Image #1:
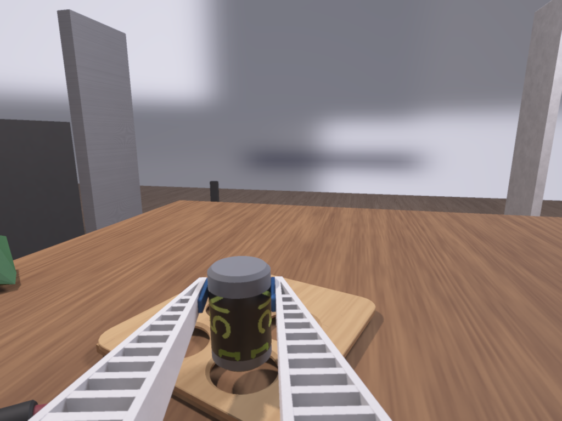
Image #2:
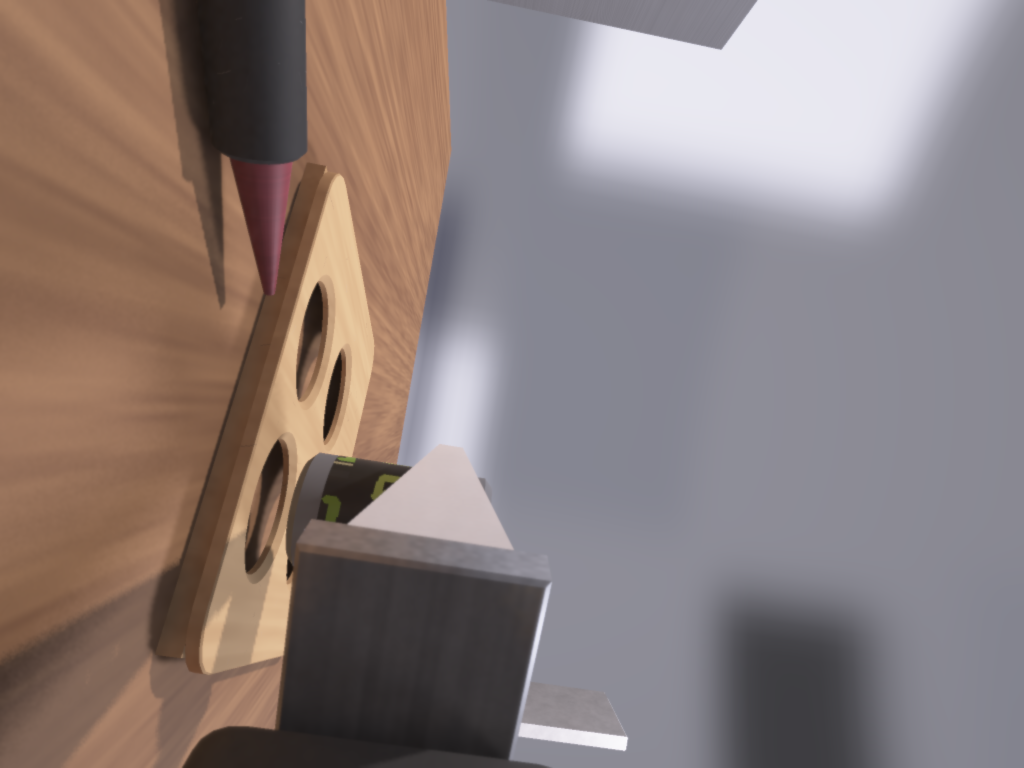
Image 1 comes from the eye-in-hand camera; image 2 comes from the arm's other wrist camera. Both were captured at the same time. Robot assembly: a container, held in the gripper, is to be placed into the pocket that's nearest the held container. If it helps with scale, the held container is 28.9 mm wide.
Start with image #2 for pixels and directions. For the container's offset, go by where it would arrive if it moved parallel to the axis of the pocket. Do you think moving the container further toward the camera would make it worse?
Yes
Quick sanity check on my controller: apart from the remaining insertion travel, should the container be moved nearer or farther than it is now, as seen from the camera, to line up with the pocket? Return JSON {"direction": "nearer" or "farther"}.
{"direction": "farther"}
